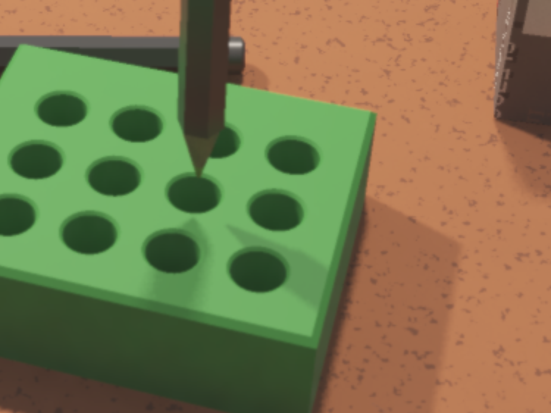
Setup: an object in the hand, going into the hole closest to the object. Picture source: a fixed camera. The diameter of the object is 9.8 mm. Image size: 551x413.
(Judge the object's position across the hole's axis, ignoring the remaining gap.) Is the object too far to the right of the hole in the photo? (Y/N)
Y
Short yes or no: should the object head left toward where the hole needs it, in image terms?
Yes
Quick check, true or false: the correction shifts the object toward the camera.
False
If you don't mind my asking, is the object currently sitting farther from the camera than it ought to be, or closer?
closer
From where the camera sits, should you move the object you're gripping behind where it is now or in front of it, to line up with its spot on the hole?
Behind
